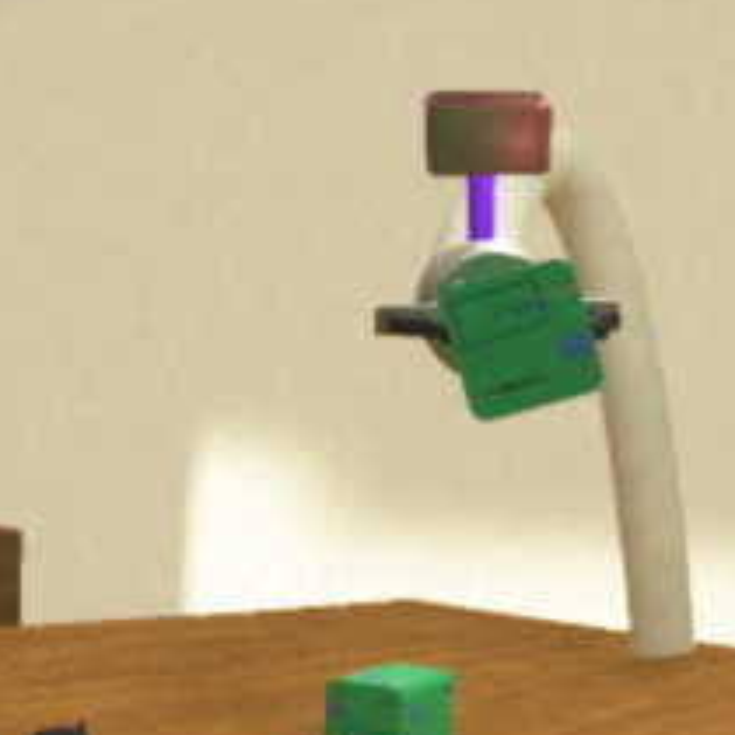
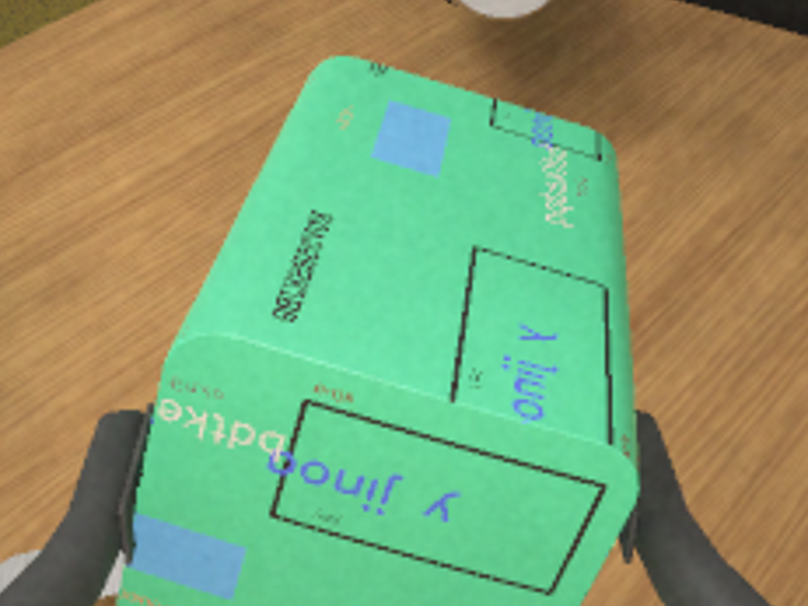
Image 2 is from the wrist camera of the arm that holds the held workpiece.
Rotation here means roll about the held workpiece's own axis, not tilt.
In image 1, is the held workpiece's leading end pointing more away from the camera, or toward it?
Toward
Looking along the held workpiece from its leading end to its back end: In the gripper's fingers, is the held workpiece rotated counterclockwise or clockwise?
Counterclockwise
